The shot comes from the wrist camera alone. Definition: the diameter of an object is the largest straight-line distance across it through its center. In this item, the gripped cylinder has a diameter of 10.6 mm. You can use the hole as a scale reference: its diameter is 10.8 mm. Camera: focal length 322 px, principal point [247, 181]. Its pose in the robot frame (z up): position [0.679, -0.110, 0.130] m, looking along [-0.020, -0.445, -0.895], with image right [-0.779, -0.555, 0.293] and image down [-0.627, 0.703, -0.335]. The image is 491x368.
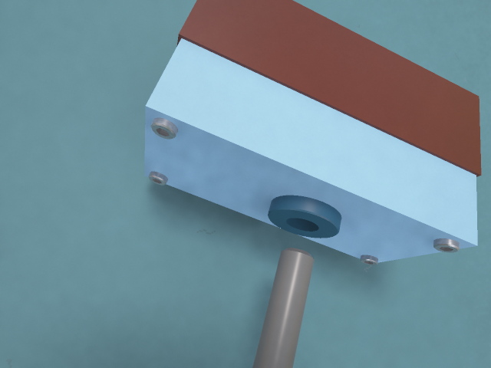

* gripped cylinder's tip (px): [298, 252]
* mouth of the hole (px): [302, 224]
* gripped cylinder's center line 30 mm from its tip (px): [275, 356]
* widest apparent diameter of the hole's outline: 33 px
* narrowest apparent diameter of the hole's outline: 11 px
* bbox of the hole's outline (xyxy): [286, 217, 318, 231]
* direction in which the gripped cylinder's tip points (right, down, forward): [0.28, -0.87, 0.42]
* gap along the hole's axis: 9.3 mm
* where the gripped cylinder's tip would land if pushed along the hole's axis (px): [304, 225]
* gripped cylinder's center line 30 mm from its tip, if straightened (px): [275, 356]

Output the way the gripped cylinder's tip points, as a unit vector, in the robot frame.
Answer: [0.32, -0.95, 0.00]

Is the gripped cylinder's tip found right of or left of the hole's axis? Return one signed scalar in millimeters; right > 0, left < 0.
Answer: 0.7

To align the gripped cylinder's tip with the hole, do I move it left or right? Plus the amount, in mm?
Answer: left, 0.7 mm

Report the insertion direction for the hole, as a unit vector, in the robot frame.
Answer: [0.32, -0.95, 0.00]

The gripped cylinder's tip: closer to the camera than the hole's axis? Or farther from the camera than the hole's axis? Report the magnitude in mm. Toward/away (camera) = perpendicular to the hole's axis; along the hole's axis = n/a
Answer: 0.0 mm

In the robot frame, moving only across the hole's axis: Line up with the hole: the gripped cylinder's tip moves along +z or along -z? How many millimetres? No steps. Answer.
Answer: -z, 0.3 mm

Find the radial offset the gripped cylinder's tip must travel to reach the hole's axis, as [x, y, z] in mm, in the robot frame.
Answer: [0.6, 0.2, -0.3]
